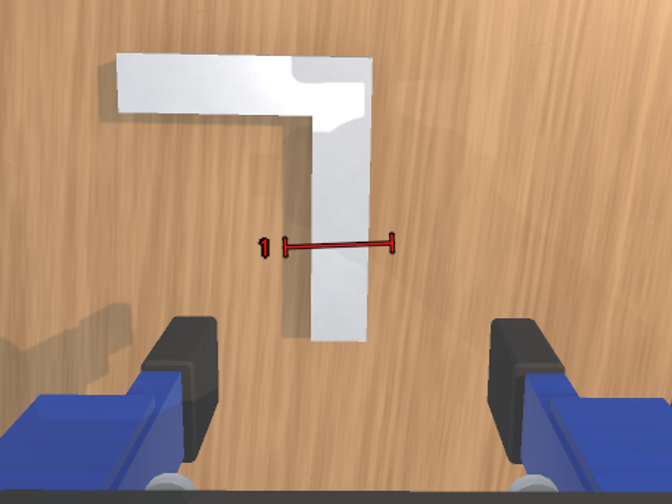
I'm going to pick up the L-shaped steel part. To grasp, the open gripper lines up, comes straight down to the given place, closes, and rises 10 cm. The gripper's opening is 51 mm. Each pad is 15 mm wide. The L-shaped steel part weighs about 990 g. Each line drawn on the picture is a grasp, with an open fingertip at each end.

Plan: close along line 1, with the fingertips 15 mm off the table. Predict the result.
It swings in the fingers, since they grip too far from its center of mass.
